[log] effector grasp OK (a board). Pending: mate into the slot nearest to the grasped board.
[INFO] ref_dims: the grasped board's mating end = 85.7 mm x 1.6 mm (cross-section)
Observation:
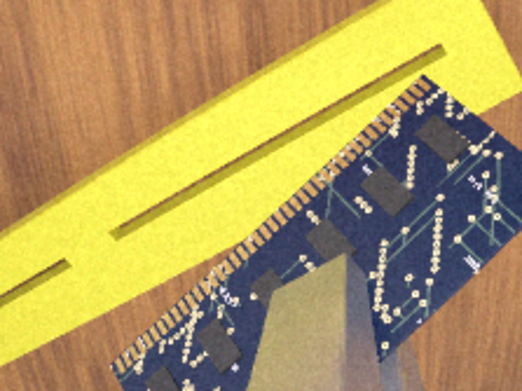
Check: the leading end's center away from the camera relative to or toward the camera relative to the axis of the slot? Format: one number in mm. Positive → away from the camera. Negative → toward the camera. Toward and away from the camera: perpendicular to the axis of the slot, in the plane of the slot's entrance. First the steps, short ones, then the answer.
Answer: Leading end at [264, 223], slot at [264, 149]
Gap along the axis ≈ 20.4 mm
Pushed straight in, it lands at [268, 171]
Its miss has a component of 22.1 px away from the camera
Scale that way ≈ 4.04 px/mm
Offset = 22.1 / 4.04 = 5.5 mm
Answer: 5.5
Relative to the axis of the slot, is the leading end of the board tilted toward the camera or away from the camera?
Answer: toward
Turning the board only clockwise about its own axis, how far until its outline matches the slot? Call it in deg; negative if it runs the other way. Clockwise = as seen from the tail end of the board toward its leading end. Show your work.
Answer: Across its leading end, its midline runs from [118, 358] to [416, 82]
Matched to the slot, that would run from [115, 357] to [417, 85]
So it's rolled about 1° counterclockwise
Answer: 1
